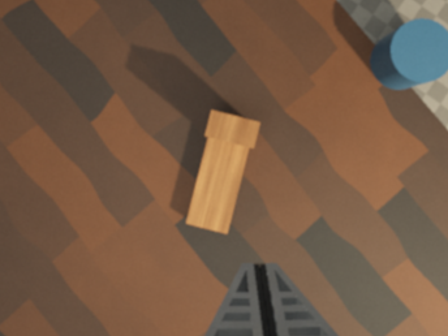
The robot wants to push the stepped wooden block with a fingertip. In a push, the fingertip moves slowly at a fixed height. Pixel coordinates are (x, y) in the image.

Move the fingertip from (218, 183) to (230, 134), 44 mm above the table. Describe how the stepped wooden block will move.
It slides along with almost no turn.
